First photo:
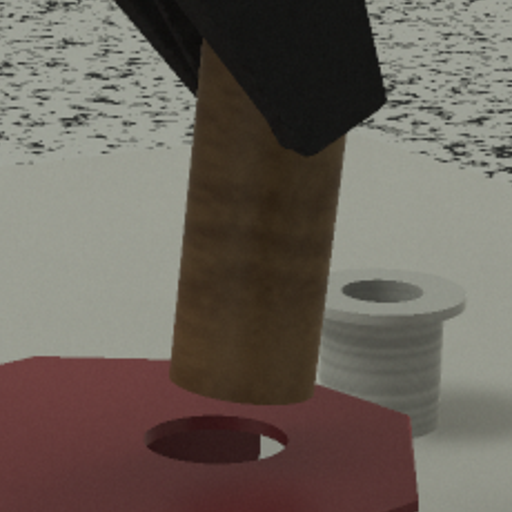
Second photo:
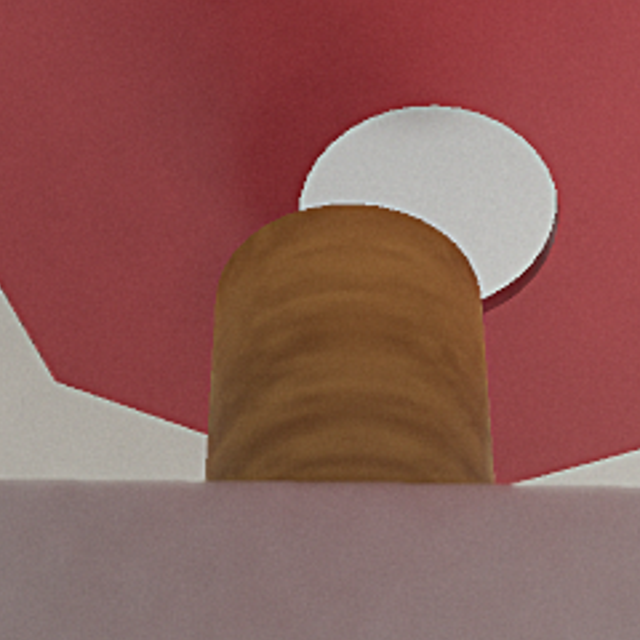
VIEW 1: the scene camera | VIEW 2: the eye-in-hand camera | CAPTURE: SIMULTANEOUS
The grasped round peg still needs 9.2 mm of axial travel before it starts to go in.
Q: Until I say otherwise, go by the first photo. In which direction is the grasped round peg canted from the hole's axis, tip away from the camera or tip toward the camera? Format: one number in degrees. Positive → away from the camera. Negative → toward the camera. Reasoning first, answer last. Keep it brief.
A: If it were straight, the grasped round peg would be seen about 72° from end-on
It's seen about 75° from end-on
Its back end leans 75 - 72 = 3° away from the camera, so its tip points toward the camera
=> -3

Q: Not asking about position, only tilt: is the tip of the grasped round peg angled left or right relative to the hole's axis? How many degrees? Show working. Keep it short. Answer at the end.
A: Tip at (241, 384)
30 mm back along its center line: (268, 146)
If it were straight, that would be at (242, 147)
The difference has a component of 26.1 px right
At about 8.21 px/mm, that's 26.1 / 8.21 = 3.2 mm
Its back end leans asin(3.2 / 30) = 6° that way, so its tip points left
=> 6° left

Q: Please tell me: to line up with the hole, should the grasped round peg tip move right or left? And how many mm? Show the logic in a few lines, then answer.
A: Tip at (241, 384), hole at (215, 439)
Gap along the axis ≈ 9.2 mm
Pushed straight in, it lands at (241, 451)
Its miss has a component of 25.8 px right
Scale that way ≈ 7.69 px/mm
Offset = 25.8 / 7.69 = 3.4 mm
=> 3.4 mm left

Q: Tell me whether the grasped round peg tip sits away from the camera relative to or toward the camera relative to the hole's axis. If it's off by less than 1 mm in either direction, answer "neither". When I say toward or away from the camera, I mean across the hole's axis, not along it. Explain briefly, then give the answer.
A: The first photo: tip at (241, 384), hole at (215, 439)
The second photo: tip at (348, 306), hole at (428, 219)
Let g be the gap along the axis, d the offset away from the first photo's camera, and s the offset to the right in the first photo
s ≈ 3.4 mm
In the first photo it looks 7.0 mm out along the axis: 0.94 g + 0.33 d = 7.0
In the second photo it looks -5.8 mm across the axis (right is positive): 0.9 d - 0.44 s = -5.8
Solving: g = 9.1 mm, d = -4.8 mm
=> toward
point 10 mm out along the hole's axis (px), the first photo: (215, 365)
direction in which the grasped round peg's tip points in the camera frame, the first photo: [-0.14, 0.92, 0.38]
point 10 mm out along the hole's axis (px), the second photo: (432, 299)
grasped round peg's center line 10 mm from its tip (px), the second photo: (349, 408)
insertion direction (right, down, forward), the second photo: [-0.01, -0.64, 0.77]
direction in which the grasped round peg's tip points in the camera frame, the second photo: [-0.01, -0.73, 0.68]
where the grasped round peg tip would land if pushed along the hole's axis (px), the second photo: (349, 233)
